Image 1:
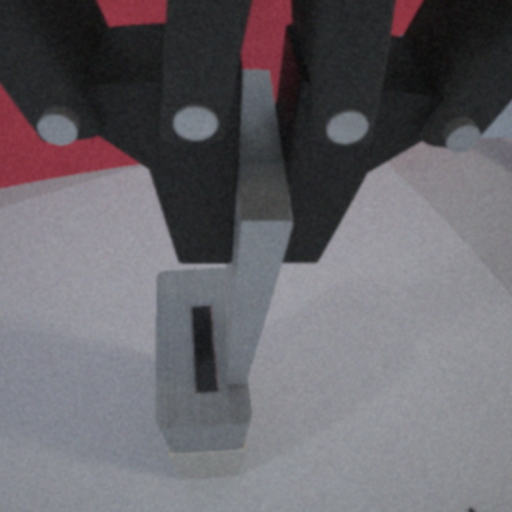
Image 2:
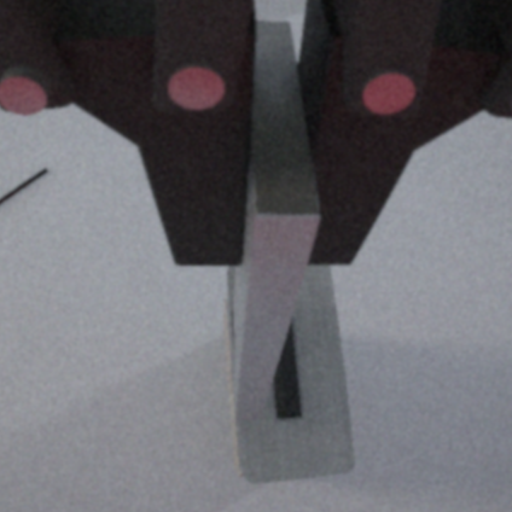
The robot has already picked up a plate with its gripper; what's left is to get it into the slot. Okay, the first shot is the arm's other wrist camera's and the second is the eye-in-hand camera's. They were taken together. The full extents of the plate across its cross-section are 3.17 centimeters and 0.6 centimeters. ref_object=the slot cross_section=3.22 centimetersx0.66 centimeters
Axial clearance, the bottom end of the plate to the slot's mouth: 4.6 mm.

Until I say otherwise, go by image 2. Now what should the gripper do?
Swing the plate's rear end 10° down in the image, pivoting on its tip. Twist it 4° counterclockwise, as seen from its rear end. Move the plate 1.01 cm right and 0.10 cm up in the image. Then push it straight in.
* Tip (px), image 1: x=234, y=336
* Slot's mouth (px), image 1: x=203, y=345
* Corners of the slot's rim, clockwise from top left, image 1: x=191, y=305, x=210, y=304, x=217, y=390, x=196, y=391
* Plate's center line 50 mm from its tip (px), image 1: x=244, y=257
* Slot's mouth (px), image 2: x=283, y=357
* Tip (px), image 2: x=246, y=358
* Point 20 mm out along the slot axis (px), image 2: x=294, y=343
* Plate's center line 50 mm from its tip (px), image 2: x=258, y=259
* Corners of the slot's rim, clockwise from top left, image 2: x=265, y=299, x=289, y=297, x=302, y=416, x=277, y=419
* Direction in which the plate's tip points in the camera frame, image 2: [0.00, 0.52, 0.85]
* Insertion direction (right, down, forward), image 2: [0.00, 0.37, 0.93]
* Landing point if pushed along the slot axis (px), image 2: x=245, y=361
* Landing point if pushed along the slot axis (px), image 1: x=234, y=342
